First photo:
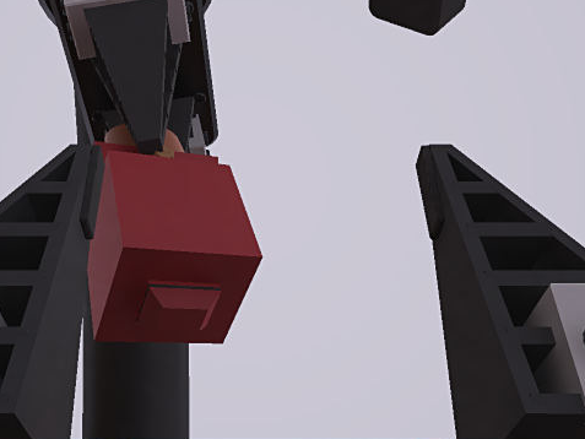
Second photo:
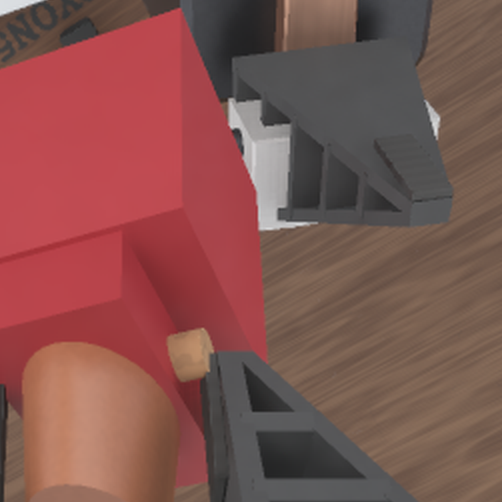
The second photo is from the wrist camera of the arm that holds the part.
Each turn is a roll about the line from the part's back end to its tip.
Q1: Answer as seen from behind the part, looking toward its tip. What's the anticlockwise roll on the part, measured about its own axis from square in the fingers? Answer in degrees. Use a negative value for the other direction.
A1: 24
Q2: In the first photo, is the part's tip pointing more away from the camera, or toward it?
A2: toward
